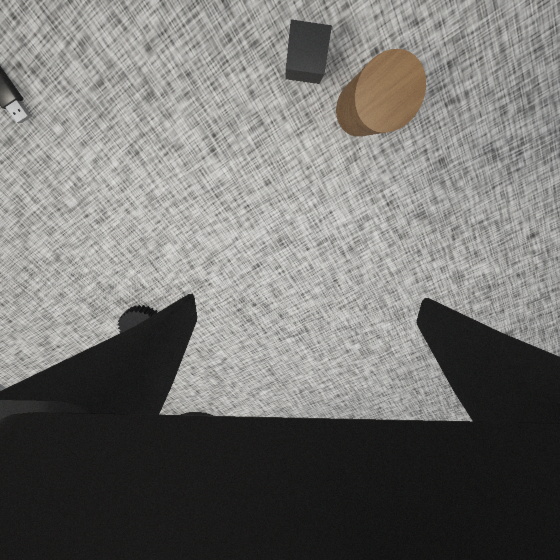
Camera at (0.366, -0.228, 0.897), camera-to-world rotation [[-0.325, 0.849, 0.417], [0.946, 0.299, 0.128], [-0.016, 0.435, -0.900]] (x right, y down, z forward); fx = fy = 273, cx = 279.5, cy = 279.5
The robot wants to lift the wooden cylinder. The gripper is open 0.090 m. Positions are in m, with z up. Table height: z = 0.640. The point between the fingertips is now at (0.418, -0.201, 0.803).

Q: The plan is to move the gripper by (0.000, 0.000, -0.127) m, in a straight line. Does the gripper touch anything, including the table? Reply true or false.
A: false

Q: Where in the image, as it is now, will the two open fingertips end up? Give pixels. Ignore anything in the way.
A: (241, 226) and (350, 227)

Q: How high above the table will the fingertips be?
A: 0.036 m
